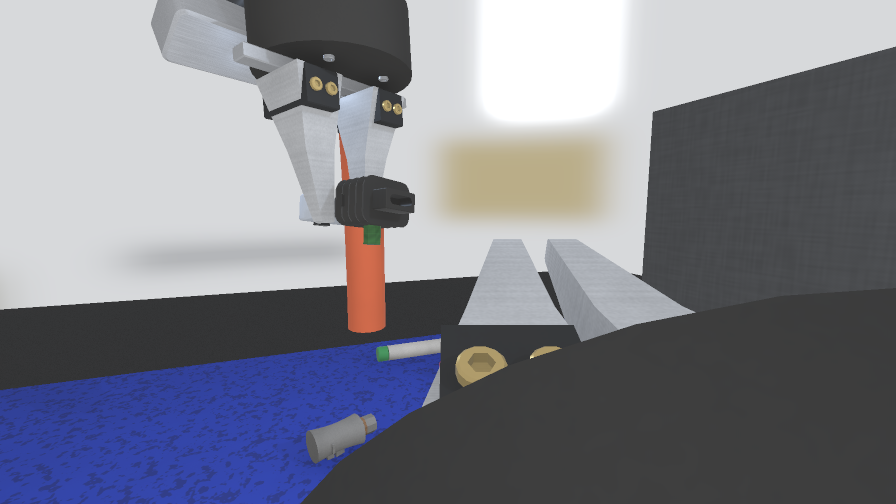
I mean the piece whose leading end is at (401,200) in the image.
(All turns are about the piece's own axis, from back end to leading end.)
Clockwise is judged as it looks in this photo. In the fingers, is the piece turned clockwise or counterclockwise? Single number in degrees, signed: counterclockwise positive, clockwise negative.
-8
